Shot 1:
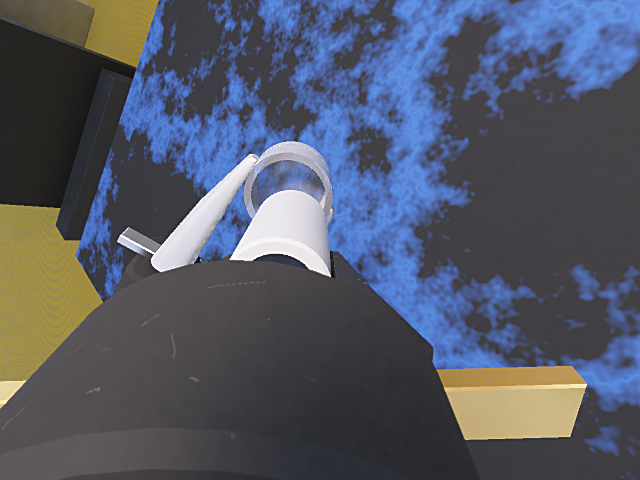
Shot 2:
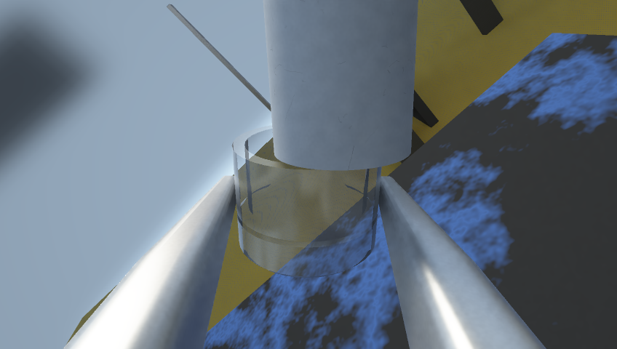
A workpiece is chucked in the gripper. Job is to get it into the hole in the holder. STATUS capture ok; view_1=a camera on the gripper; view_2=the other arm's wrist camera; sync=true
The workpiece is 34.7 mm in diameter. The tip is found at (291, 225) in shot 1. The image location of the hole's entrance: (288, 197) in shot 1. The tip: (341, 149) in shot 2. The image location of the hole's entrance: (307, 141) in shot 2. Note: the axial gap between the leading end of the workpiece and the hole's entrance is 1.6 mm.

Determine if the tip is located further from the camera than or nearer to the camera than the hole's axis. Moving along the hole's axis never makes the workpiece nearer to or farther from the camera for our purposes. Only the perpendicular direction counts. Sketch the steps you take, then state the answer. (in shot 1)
Shot 1: tip at (291, 225), hole at (288, 197)
Shot 2: tip at (341, 149), hole at (307, 141)
Let g be the gap along the axis, d the offset away from shot 1's camera, and s the offset to the right in shot 1
s ≈ 4.0 mm
In shot 1 it looks 12.9 mm out along the axis: 0.3 g + 0.95 d - 0.03 s = 12.9
In shot 2 it looks -1.8 mm out along the axis: 0.95 g - 0.28 d + 0.12 s = -1.8
Solving: g = 1.5 mm, d = 13.2 mm
Answer: further

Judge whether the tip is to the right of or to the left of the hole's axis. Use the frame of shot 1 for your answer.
right

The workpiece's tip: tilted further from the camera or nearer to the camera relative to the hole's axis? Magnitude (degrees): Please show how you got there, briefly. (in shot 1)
If it were straight, the workpiece would be seen about 22° from end-on
It's seen about 17° from end-on
Its rear end leans 22 - 17 = 5° nearer to the camera, so its tip points further from the camera
Answer: further, 5 degrees
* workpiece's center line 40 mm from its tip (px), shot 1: (284, 255)
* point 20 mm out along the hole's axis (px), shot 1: (285, 211)
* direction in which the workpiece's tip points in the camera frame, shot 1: [-0.01, -0.32, 0.95]
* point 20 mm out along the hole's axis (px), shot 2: (308, 69)
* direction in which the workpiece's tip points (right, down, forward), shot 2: [0.03, 0.94, 0.33]
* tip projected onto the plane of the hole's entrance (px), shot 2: (341, 154)
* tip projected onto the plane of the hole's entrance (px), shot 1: (291, 224)

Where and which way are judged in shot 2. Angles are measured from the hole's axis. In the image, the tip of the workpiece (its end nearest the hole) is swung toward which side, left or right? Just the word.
right

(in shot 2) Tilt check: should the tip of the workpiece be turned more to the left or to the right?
left
